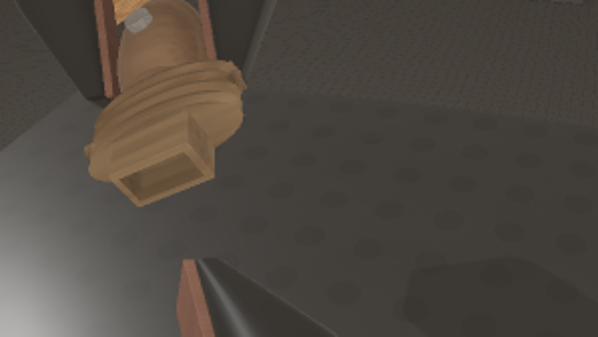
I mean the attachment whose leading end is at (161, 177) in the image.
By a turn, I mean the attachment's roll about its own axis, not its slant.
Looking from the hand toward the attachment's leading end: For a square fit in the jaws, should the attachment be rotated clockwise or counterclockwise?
Counterclockwise
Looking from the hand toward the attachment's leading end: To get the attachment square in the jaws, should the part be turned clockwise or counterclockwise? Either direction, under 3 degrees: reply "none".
Counterclockwise
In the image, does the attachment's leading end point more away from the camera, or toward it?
Toward
